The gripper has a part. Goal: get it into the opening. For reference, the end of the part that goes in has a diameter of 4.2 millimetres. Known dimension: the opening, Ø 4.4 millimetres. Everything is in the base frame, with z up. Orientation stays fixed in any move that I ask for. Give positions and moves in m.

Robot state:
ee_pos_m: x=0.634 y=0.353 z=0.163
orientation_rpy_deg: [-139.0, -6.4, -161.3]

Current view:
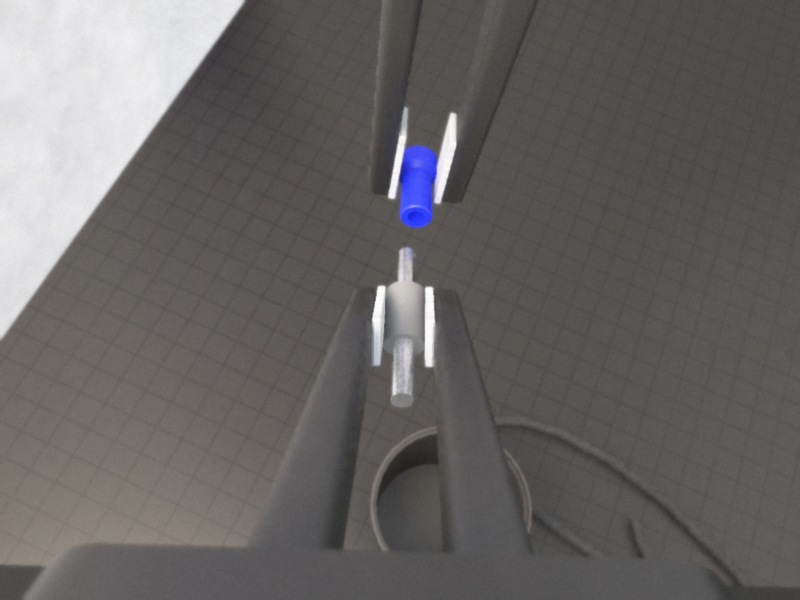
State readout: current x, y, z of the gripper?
x=0.634 y=0.353 z=0.163
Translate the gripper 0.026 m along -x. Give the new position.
x=0.608 y=0.353 z=0.163
